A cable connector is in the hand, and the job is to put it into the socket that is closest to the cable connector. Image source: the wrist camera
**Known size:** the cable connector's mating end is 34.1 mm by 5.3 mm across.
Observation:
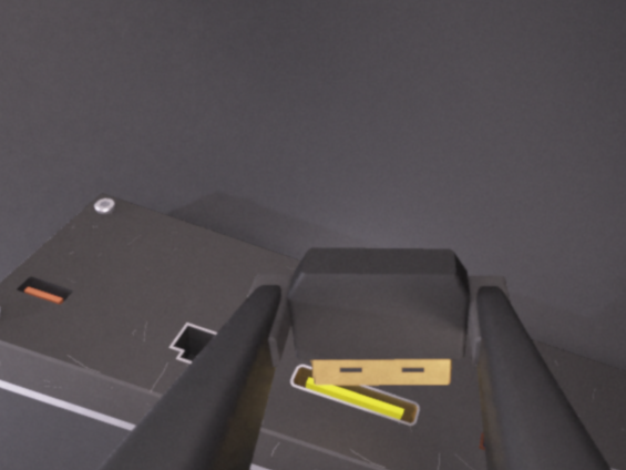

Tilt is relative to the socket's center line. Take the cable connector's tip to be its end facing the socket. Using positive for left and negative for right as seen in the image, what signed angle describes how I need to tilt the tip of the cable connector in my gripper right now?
14°
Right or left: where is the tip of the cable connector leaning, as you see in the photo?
right
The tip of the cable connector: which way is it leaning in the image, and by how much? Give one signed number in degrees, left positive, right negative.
-14°
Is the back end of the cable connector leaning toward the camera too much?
No
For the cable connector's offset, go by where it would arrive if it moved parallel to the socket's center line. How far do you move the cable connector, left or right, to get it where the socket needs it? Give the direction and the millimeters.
5 mm left
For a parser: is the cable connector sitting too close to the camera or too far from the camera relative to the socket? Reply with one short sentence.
It is too close to the camera.
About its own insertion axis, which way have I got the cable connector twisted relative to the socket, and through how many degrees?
Counterclockwise, through 12 degrees.
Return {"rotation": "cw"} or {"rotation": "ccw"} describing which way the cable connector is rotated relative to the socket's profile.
{"rotation": "ccw"}
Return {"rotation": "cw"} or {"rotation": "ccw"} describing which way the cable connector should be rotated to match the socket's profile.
{"rotation": "cw"}
